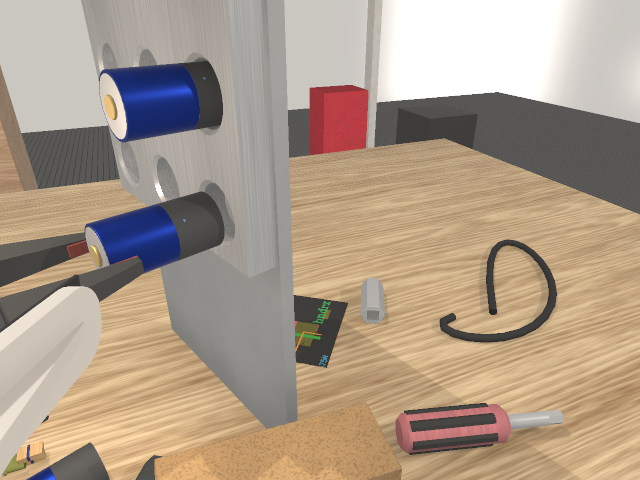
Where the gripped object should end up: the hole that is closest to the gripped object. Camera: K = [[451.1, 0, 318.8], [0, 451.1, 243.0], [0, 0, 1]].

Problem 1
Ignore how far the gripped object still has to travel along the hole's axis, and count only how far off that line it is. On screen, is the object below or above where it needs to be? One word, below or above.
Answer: below

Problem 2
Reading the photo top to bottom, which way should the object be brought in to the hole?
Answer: Toward the top
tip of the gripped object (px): [209, 218]
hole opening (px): [215, 213]
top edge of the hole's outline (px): [205, 184]
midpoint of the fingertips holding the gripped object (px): [125, 249]
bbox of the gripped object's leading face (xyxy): [194, 191, 225, 245]
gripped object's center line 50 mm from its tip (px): [97, 255]
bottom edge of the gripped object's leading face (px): [218, 245]
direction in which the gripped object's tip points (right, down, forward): [0.73, -0.32, 0.61]
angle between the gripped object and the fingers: 2 degrees
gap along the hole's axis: 4.9 mm
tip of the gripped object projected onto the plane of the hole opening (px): [218, 215]
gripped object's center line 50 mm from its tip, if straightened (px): [96, 254]
